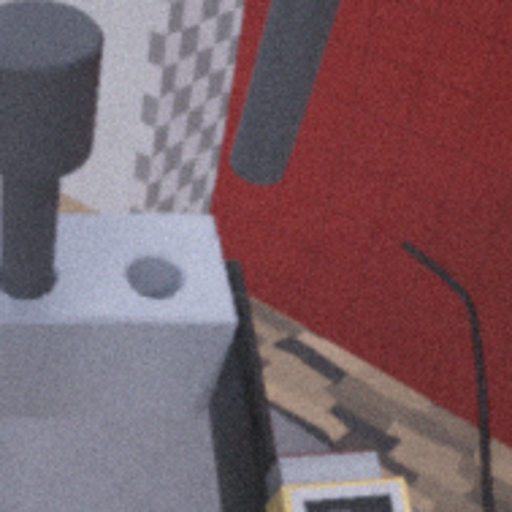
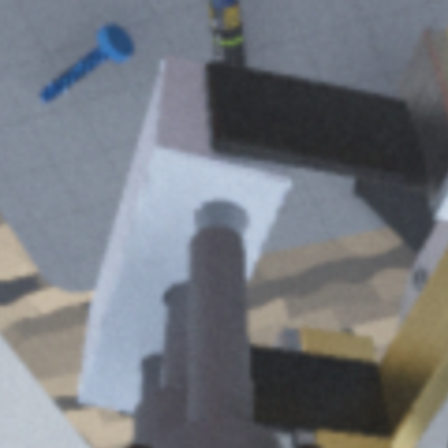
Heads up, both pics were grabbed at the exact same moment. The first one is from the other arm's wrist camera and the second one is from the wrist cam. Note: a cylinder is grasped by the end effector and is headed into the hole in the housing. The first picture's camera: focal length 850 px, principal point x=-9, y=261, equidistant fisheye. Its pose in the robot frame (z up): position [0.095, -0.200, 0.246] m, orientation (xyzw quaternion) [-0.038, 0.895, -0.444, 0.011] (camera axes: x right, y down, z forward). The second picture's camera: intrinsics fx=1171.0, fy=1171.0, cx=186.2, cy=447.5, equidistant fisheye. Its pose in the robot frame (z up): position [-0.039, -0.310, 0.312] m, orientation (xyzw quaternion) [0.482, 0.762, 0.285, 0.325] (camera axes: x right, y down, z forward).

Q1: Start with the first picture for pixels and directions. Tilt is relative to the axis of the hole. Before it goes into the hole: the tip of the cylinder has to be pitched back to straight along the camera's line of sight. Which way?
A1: Toward the lens
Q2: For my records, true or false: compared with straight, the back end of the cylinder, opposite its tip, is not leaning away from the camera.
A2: True
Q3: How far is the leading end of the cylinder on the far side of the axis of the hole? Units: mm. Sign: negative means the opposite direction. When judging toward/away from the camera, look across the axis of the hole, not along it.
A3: 7.1
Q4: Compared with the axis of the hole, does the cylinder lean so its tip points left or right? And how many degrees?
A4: Left, 1 degree
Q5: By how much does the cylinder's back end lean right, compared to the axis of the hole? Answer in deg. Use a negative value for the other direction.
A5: 1
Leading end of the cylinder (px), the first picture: x=256, y=164
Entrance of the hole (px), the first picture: x=155, y=275
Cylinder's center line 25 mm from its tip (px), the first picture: x=302, y=8
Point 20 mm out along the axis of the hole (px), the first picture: x=176, y=171
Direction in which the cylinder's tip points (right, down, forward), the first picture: [-0.01, 0.64, 0.77]
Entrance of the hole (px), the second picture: x=220, y=221
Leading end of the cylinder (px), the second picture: x=217, y=246
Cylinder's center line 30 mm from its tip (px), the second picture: x=220, y=418
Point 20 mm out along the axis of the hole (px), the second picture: x=216, y=314
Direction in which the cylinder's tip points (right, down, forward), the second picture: [0.00, -0.80, 0.59]
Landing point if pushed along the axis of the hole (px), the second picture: x=221, y=160
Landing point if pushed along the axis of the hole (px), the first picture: x=229, y=258
